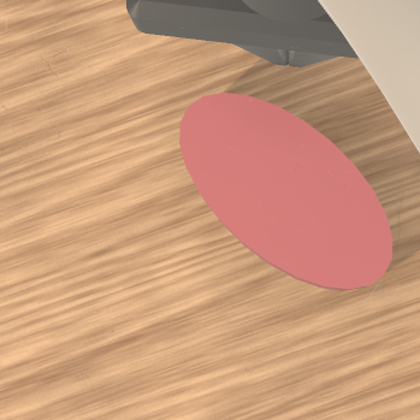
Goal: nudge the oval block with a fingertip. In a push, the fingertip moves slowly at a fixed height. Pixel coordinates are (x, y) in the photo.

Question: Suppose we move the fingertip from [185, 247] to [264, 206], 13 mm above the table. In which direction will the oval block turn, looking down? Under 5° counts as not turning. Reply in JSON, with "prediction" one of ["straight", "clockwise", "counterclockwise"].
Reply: {"prediction": "straight"}
